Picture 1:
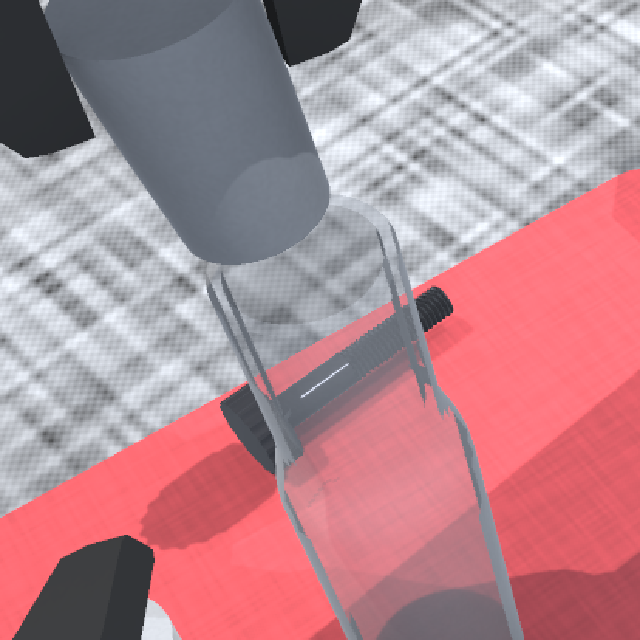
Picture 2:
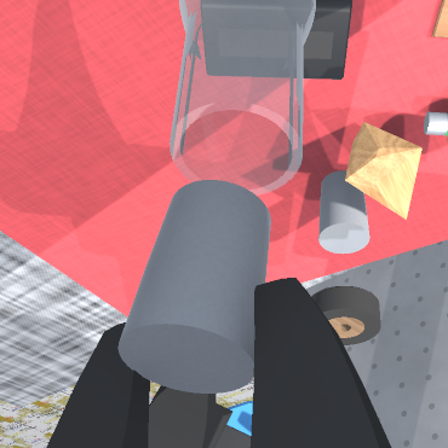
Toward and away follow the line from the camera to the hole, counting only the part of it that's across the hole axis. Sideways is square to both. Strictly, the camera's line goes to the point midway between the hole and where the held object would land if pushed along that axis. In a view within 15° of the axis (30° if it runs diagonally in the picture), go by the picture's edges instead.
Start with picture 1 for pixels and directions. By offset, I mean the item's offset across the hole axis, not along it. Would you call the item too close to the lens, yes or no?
Yes
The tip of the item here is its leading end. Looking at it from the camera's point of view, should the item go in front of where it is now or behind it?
behind
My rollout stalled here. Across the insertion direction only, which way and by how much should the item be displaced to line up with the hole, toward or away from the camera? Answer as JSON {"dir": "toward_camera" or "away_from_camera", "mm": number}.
{"dir": "away_from_camera", "mm": 2.2}
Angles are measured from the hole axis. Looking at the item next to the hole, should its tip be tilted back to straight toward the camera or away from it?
Its tip should be tilted back away from the camera.
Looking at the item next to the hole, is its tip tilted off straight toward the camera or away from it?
Its tip is tilted off toward the camera.
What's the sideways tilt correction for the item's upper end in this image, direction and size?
Right, 5°
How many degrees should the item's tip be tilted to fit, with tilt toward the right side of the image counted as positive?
-5°
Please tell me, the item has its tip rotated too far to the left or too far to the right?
Too far to the right.
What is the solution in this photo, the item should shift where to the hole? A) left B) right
B
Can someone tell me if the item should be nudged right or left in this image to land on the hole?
It should be nudged right.
